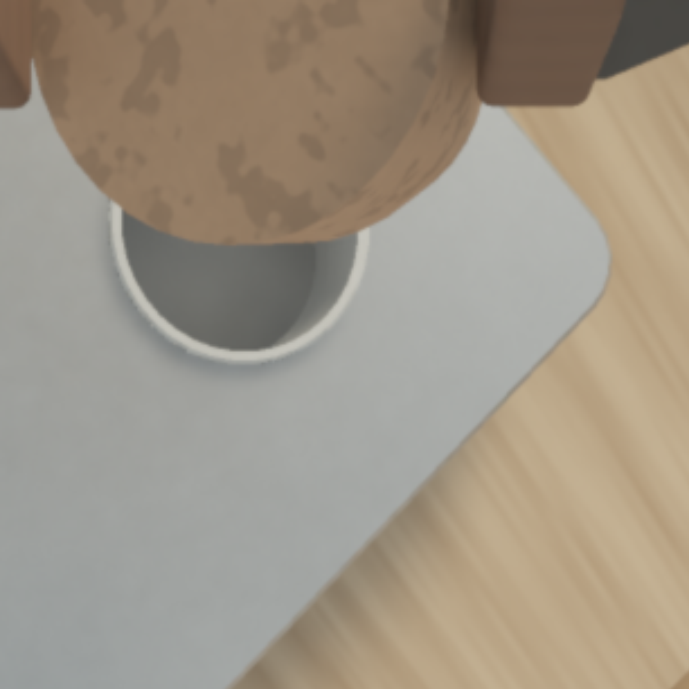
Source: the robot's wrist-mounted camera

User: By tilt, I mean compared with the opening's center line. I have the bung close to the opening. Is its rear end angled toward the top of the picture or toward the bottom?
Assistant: Bottom
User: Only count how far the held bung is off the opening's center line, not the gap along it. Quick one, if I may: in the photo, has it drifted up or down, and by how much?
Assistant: Up, 5 mm
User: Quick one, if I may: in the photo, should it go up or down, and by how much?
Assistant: Down, 5 mm
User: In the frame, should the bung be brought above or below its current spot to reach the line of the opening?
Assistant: Below
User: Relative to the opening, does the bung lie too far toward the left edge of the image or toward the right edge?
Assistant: It lies too far toward the right edge.
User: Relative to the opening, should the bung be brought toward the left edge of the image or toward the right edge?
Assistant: It should be brought toward the left edge.
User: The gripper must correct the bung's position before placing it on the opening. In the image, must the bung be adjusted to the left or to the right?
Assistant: To the left
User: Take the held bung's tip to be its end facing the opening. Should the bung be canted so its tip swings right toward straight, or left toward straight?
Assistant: Left
